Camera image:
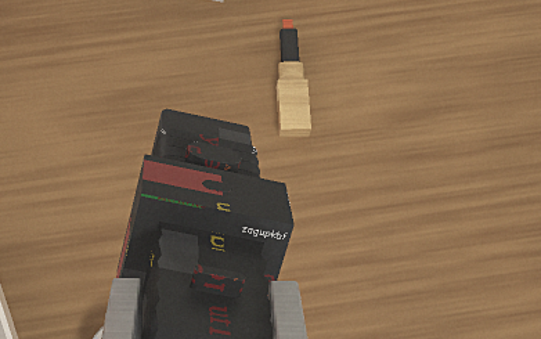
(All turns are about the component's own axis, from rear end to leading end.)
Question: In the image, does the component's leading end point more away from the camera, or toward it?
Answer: away

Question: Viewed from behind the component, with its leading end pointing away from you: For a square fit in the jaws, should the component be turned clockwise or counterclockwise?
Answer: counterclockwise

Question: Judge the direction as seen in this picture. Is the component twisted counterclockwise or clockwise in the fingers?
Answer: clockwise
